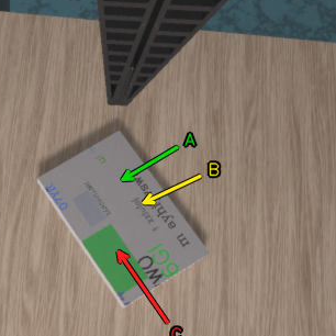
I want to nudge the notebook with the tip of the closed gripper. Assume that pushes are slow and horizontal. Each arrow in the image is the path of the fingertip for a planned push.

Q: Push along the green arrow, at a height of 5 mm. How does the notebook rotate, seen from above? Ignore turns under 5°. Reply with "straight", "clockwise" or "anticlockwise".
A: anticlockwise
